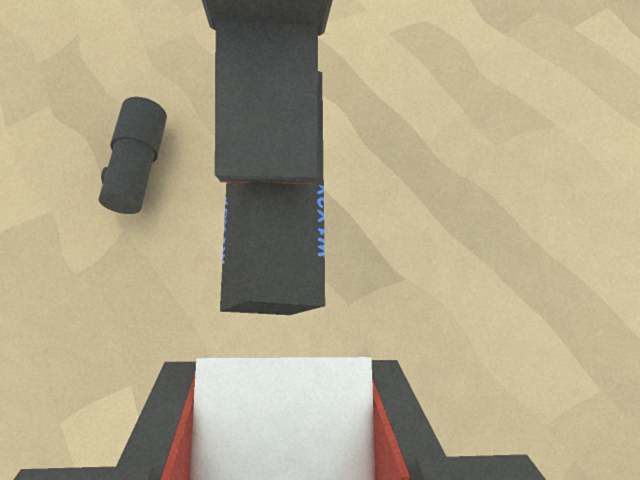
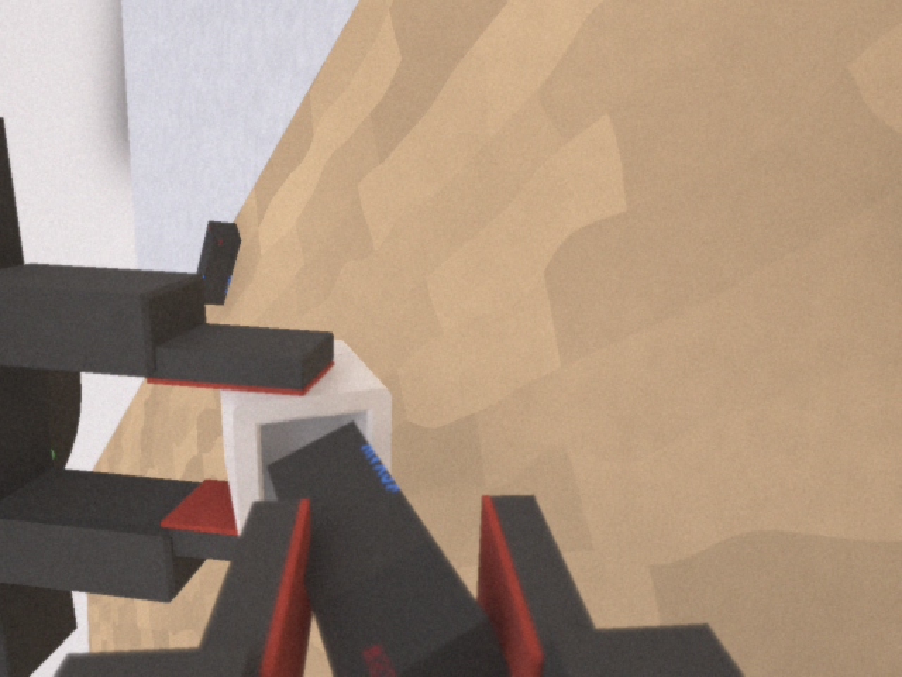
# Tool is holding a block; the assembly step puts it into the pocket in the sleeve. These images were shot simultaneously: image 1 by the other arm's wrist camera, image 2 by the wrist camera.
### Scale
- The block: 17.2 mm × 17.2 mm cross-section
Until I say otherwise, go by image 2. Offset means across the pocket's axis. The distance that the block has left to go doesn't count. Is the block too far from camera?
No
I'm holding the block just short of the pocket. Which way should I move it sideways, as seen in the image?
Left.
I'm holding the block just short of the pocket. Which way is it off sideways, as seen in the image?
Right.
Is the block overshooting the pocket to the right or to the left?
right
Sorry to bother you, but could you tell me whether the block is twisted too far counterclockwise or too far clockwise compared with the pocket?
Counterclockwise
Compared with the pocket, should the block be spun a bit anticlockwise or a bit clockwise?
clockwise
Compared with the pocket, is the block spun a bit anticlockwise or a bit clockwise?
anticlockwise
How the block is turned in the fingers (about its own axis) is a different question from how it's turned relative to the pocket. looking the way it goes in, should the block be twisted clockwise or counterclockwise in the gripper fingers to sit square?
clockwise
